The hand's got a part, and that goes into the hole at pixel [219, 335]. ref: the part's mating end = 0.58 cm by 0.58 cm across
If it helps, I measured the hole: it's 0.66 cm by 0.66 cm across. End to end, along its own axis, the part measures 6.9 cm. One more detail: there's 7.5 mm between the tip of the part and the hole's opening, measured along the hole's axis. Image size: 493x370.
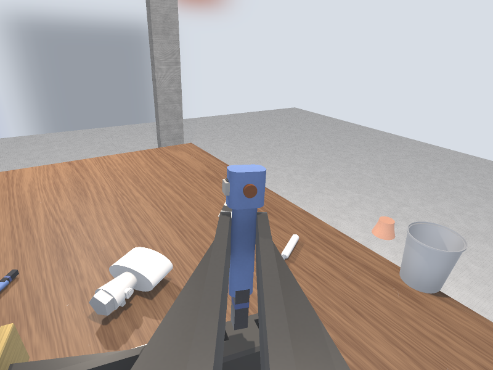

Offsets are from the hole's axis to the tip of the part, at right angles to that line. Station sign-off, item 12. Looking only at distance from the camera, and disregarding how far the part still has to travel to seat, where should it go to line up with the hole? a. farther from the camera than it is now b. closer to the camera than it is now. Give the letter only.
a
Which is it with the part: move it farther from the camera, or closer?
Move it farther from the camera, 1 mm.
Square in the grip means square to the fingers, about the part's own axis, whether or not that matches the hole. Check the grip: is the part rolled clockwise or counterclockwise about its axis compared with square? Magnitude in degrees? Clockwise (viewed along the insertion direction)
16.3° counterclockwise
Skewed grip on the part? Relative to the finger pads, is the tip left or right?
Left
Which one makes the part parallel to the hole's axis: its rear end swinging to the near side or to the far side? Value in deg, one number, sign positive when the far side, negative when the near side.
-1.9
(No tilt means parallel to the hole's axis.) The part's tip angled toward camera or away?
toward
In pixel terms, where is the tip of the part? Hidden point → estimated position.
(239, 324)
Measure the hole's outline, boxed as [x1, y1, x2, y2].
[210, 328, 229, 344]
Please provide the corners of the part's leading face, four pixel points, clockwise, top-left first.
(230, 320), (243, 318), (247, 328), (234, 330)
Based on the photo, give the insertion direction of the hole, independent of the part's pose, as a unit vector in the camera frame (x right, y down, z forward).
[-0.02, 0.93, 0.37]
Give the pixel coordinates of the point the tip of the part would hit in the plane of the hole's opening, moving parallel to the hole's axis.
(238, 337)
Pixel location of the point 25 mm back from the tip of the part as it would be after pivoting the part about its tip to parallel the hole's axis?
(239, 275)
